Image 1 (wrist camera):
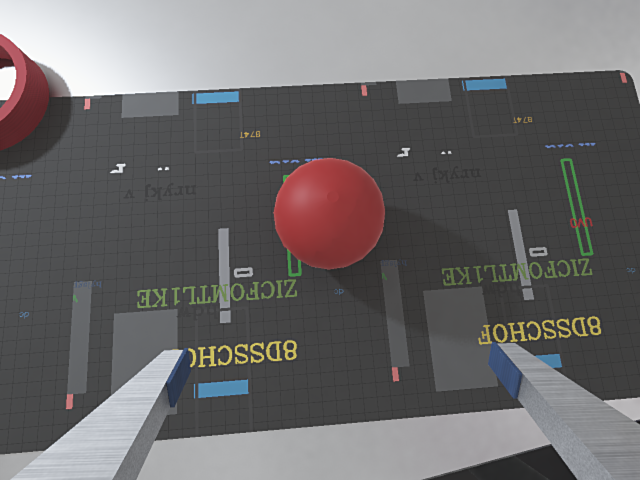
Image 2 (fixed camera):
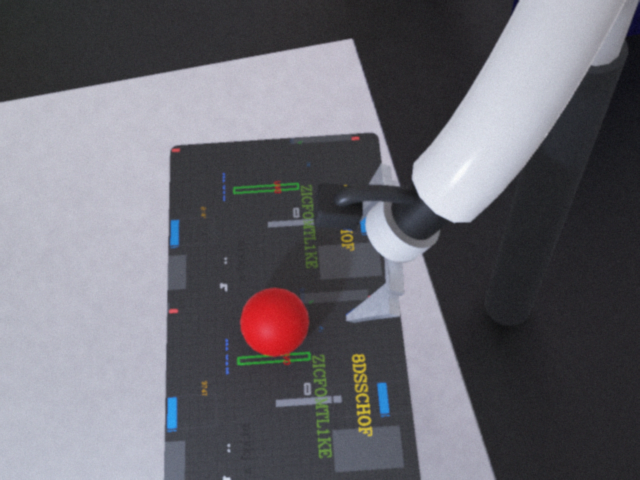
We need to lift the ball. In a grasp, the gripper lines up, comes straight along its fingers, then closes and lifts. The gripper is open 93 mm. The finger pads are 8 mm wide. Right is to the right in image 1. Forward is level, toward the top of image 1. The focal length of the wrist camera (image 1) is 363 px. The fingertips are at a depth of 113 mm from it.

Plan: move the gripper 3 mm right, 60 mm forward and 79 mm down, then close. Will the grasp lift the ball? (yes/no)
no

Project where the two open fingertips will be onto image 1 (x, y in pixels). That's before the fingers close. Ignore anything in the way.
[250, 229] and [416, 227]

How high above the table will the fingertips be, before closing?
71 mm

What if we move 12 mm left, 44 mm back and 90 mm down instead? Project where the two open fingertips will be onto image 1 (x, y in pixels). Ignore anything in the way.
[216, 426] and [393, 421]

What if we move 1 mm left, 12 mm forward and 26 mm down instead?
[211, 317] and [451, 313]

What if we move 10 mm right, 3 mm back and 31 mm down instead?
[240, 358] and [476, 353]

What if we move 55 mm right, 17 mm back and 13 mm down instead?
[364, 407] and [632, 400]

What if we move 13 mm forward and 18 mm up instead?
[172, 314] and [516, 308]

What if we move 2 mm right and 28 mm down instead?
[218, 350] and [458, 345]

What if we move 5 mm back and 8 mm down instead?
[196, 373] and [479, 367]

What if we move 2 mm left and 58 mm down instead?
[226, 343] and [425, 339]
